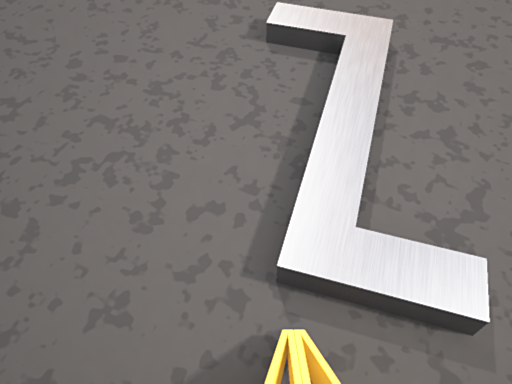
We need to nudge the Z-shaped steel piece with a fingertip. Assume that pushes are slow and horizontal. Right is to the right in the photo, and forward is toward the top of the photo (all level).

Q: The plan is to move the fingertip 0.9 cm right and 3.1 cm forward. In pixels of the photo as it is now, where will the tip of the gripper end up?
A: (316, 240)

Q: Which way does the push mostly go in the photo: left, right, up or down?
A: up

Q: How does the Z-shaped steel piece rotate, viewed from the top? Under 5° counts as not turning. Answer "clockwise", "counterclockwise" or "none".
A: none

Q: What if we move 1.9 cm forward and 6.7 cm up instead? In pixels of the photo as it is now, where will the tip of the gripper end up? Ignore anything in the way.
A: (314, 98)

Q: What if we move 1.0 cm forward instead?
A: (291, 305)
